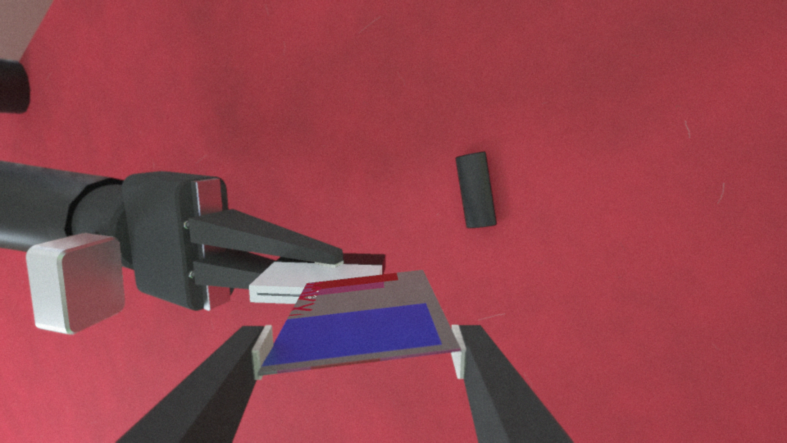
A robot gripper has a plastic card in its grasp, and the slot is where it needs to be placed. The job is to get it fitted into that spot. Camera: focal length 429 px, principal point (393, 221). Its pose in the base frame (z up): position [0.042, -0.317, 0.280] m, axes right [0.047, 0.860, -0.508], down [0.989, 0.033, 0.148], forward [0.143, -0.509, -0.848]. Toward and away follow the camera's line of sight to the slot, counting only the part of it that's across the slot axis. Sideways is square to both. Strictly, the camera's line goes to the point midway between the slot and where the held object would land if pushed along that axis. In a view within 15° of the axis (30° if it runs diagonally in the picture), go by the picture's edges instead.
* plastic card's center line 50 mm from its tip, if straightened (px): (344, 328)
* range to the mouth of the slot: 21.6 cm
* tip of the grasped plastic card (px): (365, 277)
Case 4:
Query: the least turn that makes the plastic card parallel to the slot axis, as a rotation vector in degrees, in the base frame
[8, 5, -3]
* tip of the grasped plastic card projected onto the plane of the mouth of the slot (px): (366, 272)
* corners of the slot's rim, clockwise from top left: (258, 292), (364, 296), (364, 299), (258, 295)
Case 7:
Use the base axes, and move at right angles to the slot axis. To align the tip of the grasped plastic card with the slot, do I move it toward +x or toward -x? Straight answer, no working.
+x
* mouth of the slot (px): (311, 296)
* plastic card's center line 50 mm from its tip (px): (362, 314)
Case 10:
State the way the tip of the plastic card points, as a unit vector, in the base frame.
[0.01, -0.55, -0.83]
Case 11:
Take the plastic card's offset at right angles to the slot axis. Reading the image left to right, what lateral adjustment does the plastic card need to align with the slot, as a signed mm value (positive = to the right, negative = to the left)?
-18.1 mm
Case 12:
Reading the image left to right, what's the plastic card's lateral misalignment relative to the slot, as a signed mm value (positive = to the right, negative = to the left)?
+18.1 mm
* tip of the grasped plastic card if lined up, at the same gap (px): (307, 300)
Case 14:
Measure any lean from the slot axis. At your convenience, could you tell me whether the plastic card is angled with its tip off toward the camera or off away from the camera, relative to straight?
Away
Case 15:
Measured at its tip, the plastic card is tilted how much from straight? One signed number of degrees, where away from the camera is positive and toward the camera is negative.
+9°
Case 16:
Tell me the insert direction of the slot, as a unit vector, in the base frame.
[-0.09, -0.43, -0.90]
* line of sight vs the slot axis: 28°
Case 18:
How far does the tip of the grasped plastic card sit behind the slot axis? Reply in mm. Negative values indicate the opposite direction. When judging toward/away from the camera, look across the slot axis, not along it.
-24.5
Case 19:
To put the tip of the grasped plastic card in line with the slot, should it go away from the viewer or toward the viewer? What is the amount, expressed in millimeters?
away, 24.5 mm
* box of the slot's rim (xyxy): [258, 292, 364, 299]
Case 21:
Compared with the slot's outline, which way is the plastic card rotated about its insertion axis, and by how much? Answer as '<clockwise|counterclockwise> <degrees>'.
counterclockwise 6
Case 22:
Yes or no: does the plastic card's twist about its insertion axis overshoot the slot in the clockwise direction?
No
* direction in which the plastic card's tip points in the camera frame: [-0.05, -0.13, 0.99]
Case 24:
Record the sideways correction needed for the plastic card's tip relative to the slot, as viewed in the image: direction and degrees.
Right, 4°
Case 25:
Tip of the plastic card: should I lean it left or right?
Right.
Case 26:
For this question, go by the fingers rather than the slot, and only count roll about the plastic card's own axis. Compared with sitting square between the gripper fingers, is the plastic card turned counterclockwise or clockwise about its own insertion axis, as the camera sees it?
Counterclockwise
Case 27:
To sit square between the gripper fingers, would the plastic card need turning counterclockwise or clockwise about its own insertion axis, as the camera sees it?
Clockwise
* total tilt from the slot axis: 10°
